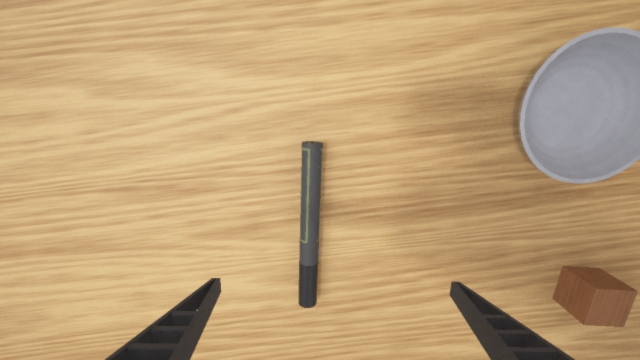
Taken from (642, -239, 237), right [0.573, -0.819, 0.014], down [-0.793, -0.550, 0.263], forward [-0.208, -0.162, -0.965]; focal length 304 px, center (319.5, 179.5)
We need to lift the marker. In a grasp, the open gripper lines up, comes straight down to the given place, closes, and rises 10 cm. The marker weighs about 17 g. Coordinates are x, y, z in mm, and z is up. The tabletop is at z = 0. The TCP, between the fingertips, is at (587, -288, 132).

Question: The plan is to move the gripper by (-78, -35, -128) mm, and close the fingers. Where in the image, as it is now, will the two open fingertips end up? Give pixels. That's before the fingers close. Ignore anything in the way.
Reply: (254, 281) and (358, 283)

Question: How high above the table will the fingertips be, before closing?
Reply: 4 mm

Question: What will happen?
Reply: It's held firmly, and lifts cleanly.

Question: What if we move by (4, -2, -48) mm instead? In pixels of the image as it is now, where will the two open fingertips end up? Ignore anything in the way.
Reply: (253, 228) and (419, 231)

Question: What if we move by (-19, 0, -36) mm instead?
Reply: (222, 270) and (397, 273)

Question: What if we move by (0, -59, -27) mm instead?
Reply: (338, 311) and (514, 313)

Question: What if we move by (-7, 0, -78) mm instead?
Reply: (251, 221) and (391, 223)

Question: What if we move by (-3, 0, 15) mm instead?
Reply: (203, 316) and (462, 319)

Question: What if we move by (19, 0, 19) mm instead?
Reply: (232, 279) and (513, 283)

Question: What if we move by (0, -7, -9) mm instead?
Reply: (241, 280) and (453, 283)
